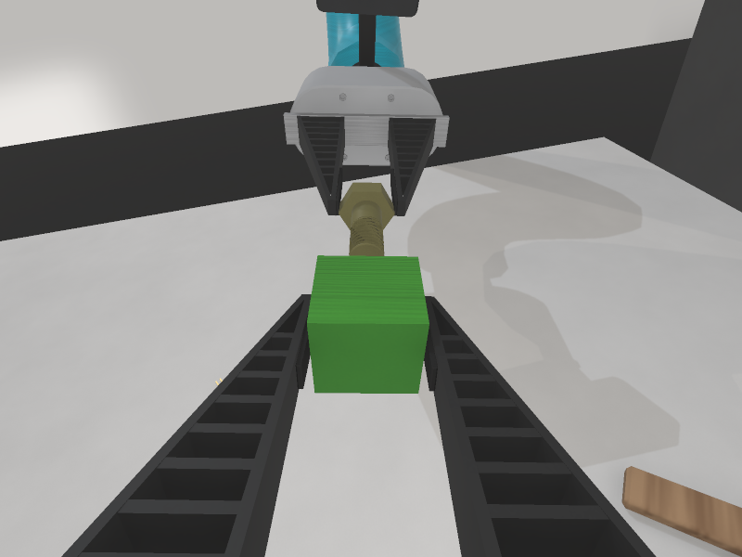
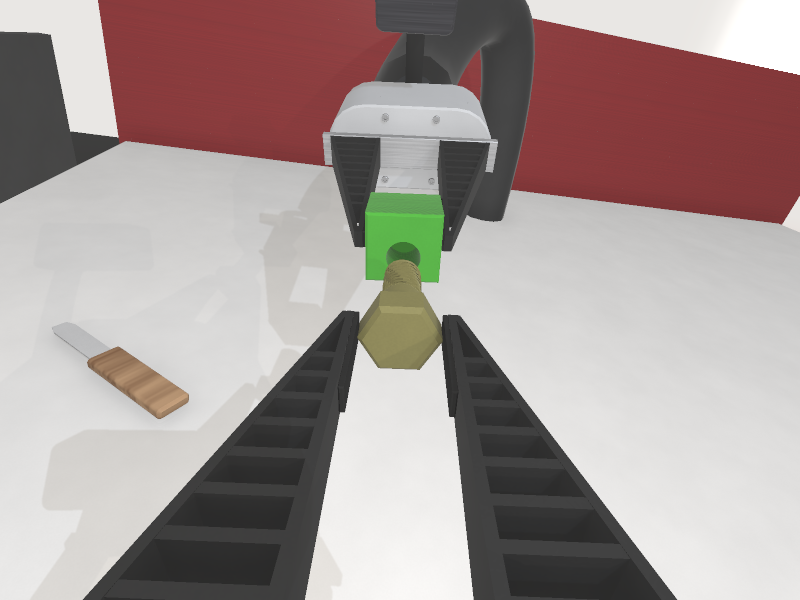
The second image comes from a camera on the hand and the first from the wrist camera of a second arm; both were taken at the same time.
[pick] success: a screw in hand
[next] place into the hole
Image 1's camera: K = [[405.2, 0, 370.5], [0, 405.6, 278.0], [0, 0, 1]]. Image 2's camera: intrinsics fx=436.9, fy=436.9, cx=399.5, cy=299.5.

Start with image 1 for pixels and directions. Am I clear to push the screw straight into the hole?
Not yet. Shift the screw 2.2 mm to the far side. Then push it straight in.
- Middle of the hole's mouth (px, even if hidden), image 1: (366, 298)
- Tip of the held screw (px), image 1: (366, 258)
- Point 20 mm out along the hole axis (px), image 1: (366, 267)
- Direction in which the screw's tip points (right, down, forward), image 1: [0.01, 0.63, -0.77]
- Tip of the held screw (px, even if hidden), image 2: (402, 275)
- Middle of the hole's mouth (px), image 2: (403, 258)
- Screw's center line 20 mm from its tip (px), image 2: (401, 298)
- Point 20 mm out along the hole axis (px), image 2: (402, 276)
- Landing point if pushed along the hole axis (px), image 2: (403, 253)
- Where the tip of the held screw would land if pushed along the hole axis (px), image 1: (366, 294)
